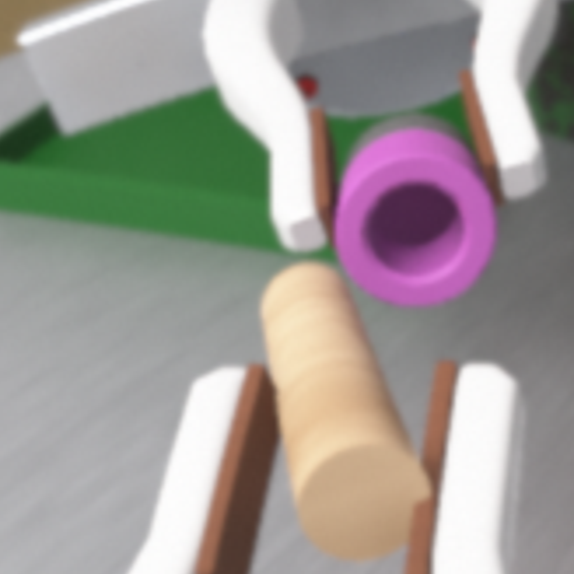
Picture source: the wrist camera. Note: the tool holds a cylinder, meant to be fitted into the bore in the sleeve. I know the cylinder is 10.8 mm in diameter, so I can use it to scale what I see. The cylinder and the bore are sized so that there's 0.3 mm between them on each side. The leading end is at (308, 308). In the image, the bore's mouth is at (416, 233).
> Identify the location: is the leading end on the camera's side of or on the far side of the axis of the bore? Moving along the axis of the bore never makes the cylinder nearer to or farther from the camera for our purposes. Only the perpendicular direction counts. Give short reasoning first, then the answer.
Leading end at (308, 308), bore at (416, 233)
Gap along the axis ≈ 1.0 mm
Pushed straight in, it lands at (308, 304)
Its miss has a component of 76.0 px away from the camera
Scale that way ≈ 8.08 px/mm
Offset = 76.0 / 8.08 = 9.4 mm
=> far side
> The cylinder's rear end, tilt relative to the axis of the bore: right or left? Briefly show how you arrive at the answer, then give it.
Leading end at (308, 308)
30 mm back along its center line: (341, 426)
If it were straight, that would be at (288, 435)
The difference has a component of 52.6 px right
At about 10.9 px/mm, that's 52.6 / 10.9 = 4.8 mm
Its rear end leans asin(4.8 / 30) = 9° that way, so its leading end points left
=> right
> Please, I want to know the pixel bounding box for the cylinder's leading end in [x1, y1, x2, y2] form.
[262, 264, 352, 350]
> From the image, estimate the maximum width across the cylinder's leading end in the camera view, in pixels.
92 px
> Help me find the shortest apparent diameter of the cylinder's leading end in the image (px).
85 px
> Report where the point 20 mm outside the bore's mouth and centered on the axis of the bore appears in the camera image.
(422, 297)
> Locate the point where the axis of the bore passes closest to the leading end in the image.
(416, 235)
